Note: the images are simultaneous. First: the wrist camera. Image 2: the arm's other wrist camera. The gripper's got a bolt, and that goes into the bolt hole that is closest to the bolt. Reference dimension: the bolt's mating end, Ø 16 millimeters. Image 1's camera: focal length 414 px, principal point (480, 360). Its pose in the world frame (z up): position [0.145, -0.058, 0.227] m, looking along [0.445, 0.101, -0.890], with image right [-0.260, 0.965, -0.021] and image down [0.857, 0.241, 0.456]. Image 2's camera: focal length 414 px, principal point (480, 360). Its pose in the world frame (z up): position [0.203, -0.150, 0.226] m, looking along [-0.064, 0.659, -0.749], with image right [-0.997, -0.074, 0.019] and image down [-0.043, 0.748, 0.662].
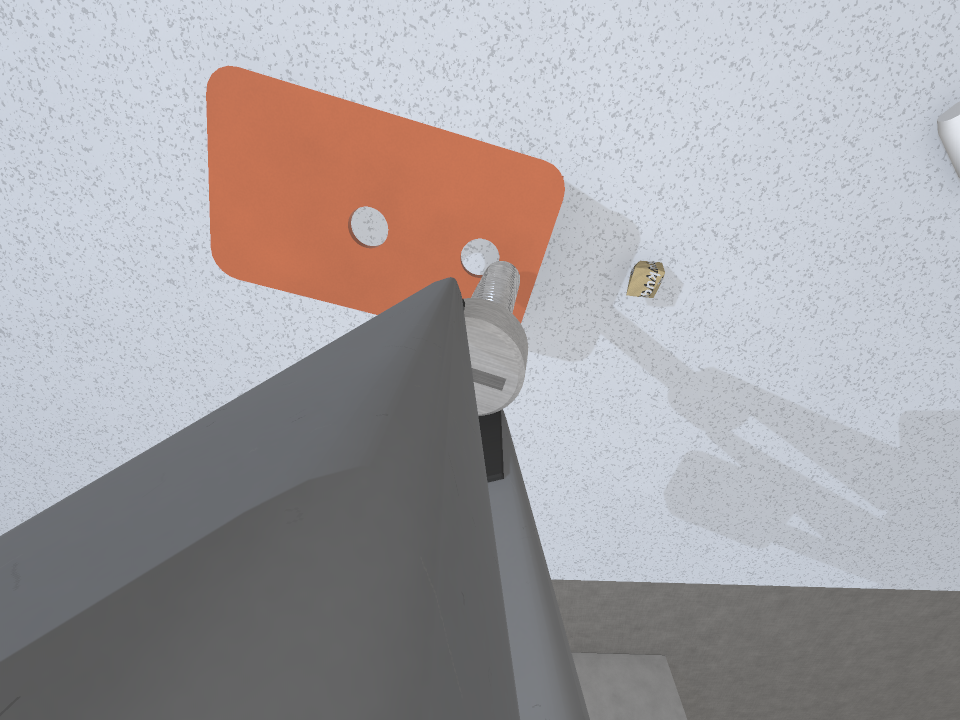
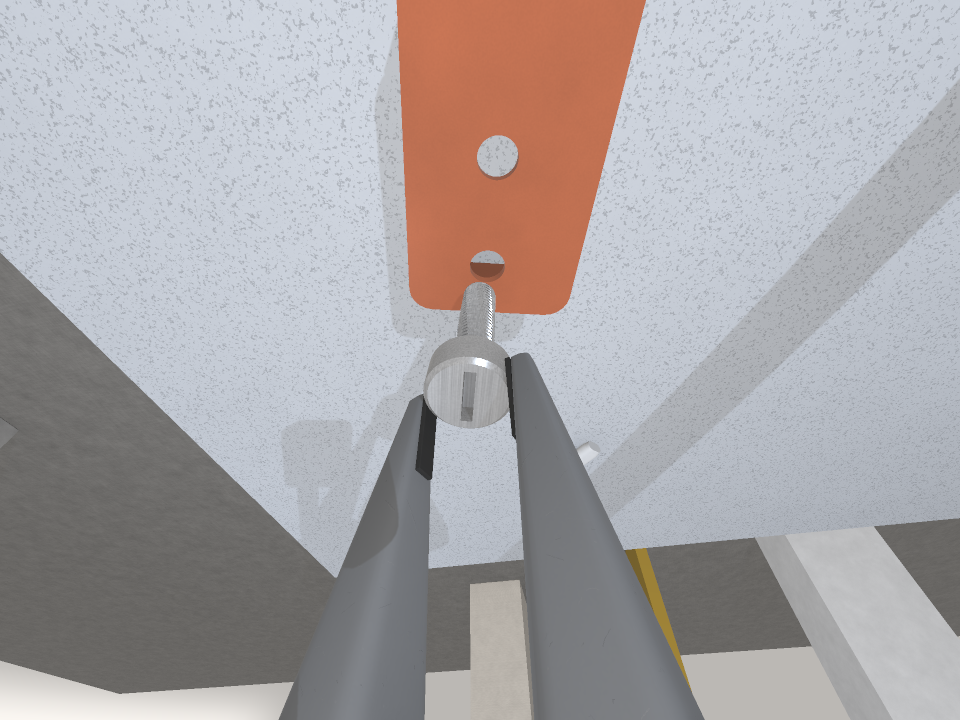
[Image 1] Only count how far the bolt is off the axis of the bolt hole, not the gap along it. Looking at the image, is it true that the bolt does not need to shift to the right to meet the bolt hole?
Yes
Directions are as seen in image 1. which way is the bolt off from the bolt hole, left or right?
right
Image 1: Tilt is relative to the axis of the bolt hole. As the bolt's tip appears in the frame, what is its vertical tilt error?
Tip tilted up
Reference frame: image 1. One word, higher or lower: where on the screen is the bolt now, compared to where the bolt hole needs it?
lower
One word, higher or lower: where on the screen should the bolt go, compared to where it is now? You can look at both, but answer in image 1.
higher
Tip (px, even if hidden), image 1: (501, 278)
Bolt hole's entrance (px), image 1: (479, 258)
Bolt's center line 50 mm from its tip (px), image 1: (483, 327)
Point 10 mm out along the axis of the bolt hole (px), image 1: (479, 264)
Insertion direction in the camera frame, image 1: [0.02, -0.46, 0.89]
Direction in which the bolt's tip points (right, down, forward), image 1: [0.16, -0.49, 0.86]
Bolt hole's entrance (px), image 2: (487, 266)
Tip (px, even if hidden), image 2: (479, 296)
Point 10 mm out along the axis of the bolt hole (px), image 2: (488, 277)
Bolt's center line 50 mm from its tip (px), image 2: (473, 351)
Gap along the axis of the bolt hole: 10.0 mm
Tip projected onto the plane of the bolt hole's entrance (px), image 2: (479, 285)
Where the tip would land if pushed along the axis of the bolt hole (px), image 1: (501, 272)
